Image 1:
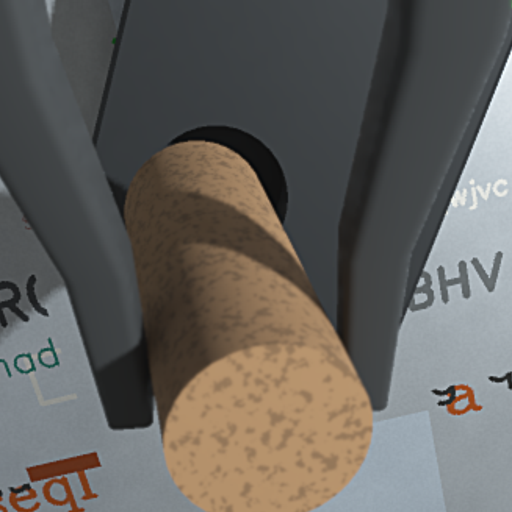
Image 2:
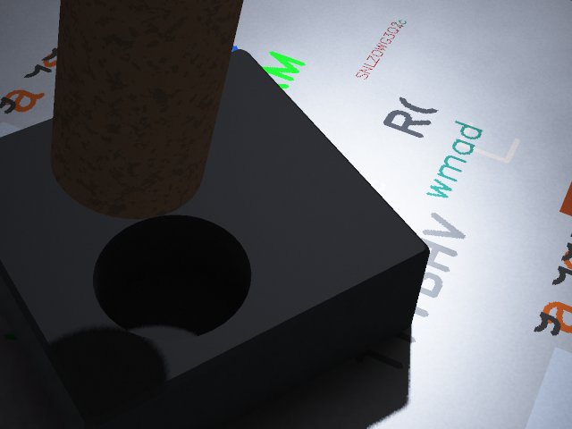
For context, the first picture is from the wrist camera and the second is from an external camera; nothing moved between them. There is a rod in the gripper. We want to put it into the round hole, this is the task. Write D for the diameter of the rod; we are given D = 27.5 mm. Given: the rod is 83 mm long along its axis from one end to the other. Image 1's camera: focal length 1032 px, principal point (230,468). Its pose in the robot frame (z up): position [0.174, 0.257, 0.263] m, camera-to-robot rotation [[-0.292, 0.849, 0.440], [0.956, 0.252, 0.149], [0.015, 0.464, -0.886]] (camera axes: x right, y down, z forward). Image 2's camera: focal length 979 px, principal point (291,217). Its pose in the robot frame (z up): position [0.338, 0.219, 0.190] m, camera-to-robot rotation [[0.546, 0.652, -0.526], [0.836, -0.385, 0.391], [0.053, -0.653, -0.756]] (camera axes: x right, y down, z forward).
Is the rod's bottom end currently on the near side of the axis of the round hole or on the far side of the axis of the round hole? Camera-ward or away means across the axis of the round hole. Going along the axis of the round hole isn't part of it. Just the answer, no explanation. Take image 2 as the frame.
Far side
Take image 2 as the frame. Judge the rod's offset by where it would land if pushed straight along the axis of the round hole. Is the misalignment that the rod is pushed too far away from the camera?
Yes
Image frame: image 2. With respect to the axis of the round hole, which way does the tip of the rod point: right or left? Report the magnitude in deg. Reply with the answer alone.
10 degrees left
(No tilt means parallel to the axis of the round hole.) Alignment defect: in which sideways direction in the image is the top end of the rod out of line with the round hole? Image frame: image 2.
Right
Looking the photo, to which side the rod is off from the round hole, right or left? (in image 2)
Left
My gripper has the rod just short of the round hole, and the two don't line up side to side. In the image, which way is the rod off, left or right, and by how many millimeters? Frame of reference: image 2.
Left, 6.7 mm
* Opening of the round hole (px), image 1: (216,199)
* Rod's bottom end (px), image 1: (195,211)
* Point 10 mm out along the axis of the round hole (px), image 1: (216,210)
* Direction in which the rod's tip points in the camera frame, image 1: [-0.14, -0.56, 0.82]
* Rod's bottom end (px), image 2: (128,161)
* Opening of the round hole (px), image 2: (172,274)
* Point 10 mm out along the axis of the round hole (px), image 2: (170,243)
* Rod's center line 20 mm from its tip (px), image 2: (140,78)
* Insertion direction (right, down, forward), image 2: [-0.05, 0.65, 0.76]
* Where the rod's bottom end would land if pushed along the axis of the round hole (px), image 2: (139,272)
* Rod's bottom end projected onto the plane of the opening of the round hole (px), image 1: (197,175)
